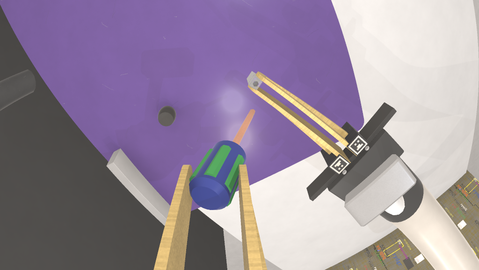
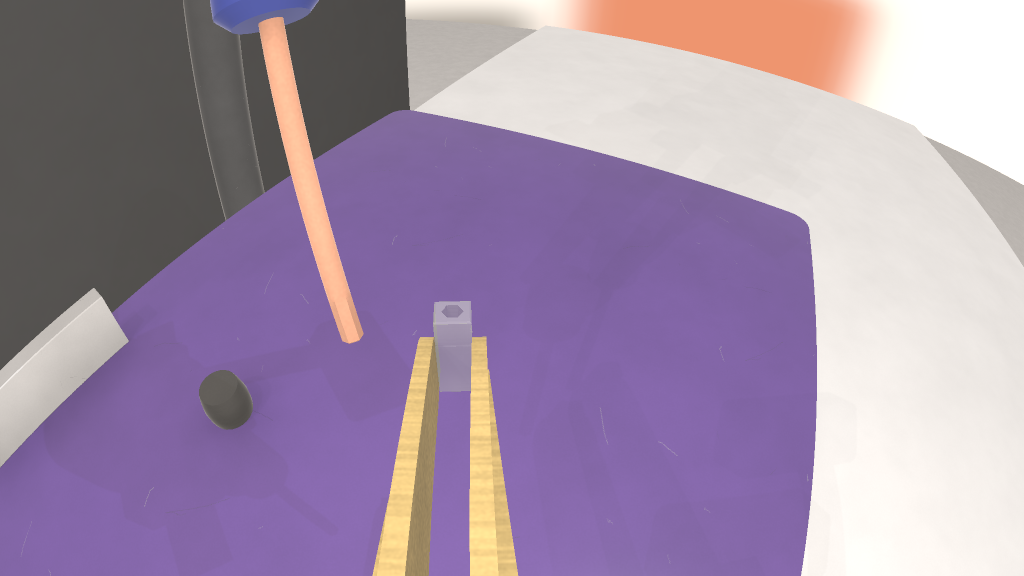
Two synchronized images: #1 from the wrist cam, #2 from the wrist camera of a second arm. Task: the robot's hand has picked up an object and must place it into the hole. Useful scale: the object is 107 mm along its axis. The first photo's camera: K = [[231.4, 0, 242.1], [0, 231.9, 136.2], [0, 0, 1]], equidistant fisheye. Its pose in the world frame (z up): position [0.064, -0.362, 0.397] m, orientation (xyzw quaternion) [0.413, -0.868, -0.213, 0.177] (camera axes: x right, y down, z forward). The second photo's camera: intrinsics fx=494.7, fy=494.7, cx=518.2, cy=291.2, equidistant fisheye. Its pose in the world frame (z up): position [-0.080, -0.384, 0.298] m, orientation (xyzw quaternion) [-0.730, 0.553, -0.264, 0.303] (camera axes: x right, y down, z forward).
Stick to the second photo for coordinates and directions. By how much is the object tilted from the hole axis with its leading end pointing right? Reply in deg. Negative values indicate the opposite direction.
8
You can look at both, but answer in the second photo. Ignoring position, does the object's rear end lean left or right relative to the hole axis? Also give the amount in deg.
8 degrees left
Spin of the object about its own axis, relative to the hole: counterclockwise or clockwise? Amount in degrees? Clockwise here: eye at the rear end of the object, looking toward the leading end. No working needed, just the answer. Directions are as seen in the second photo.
21 degrees counterclockwise
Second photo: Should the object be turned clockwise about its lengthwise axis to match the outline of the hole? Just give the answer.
Yes
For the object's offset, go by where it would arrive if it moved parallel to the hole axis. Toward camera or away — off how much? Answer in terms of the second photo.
7.1 mm toward the camera.
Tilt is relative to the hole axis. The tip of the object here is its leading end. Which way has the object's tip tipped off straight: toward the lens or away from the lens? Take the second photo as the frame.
Toward the lens, by 16°.
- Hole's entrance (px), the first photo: (255, 83)
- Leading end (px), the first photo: (252, 111)
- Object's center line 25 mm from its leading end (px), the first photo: (245, 123)
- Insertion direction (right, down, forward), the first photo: [-0.06, -0.48, 0.88]
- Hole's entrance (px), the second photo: (452, 311)
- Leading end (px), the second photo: (353, 338)
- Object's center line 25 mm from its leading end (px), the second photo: (318, 227)
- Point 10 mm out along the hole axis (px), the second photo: (450, 275)
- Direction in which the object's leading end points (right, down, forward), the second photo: [0.16, 0.90, 0.41]
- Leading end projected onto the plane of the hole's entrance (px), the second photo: (355, 346)
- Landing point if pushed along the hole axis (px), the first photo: (252, 110)
